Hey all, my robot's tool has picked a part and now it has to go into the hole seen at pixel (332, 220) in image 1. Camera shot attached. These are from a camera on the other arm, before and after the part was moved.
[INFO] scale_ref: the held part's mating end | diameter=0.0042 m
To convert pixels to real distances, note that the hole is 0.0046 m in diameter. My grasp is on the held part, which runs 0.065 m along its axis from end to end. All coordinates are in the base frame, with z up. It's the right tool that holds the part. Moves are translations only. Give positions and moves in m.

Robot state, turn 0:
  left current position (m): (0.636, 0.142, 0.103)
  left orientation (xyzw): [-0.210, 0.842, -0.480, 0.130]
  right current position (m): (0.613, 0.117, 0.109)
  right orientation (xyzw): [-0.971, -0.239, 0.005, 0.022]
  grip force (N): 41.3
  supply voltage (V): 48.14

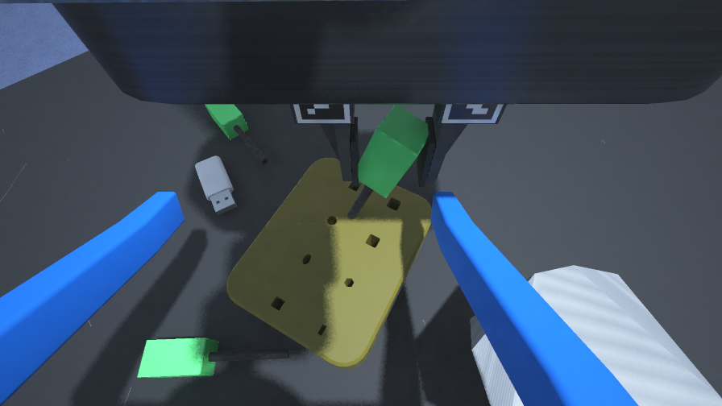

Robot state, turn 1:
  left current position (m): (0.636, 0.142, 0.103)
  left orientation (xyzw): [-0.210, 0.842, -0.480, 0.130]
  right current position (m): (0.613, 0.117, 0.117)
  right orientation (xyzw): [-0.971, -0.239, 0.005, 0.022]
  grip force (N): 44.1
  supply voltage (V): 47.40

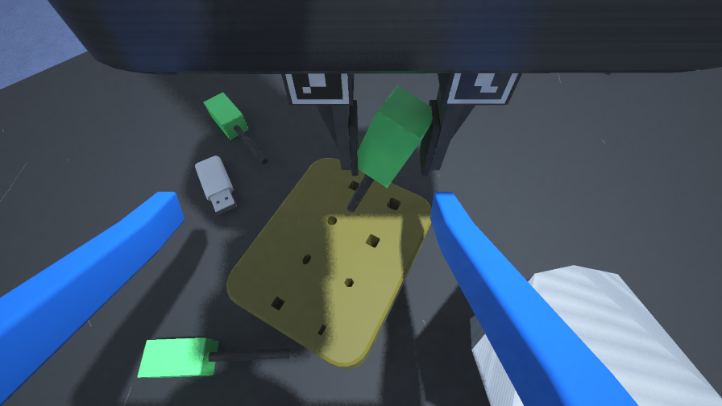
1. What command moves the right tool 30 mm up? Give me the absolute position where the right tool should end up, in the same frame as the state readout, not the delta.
(0.613, 0.117, 0.147)
